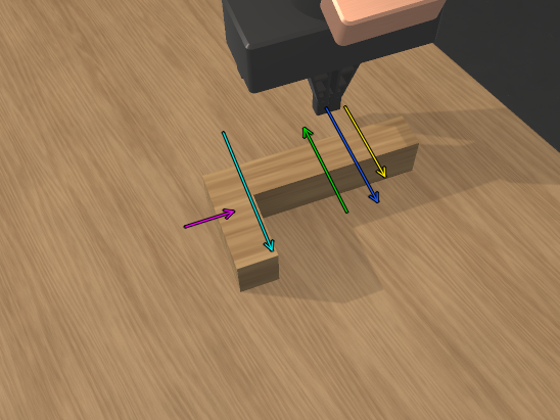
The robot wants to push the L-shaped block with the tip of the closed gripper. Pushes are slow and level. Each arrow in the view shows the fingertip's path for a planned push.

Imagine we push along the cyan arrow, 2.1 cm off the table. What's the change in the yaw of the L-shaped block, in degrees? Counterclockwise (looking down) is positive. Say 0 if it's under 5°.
41
